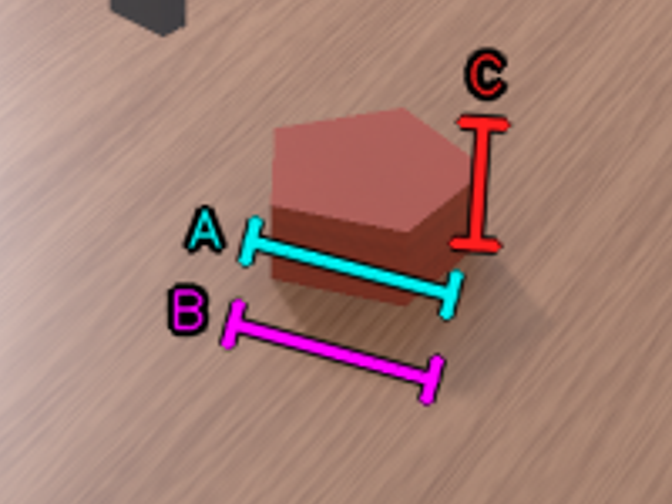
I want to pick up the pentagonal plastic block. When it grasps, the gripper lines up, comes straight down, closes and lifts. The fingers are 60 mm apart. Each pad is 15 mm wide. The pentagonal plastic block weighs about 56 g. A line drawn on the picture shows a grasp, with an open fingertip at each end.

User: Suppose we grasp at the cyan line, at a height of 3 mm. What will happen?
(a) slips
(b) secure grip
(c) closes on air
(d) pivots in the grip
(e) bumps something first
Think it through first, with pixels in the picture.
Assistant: Open fingertips: [250, 241] and [451, 294]
Way in: clear.
The fingers overlap it by 22 mm from their tips.
Width at the pads: 48 mm
Once gripped, the pads press on it about 20° from head-on.
Weight: about 56 g
Center of mass: [367, 203], 18 mm horizontally from the middle of where it's gripped
The pads can hold that.
Answer: b
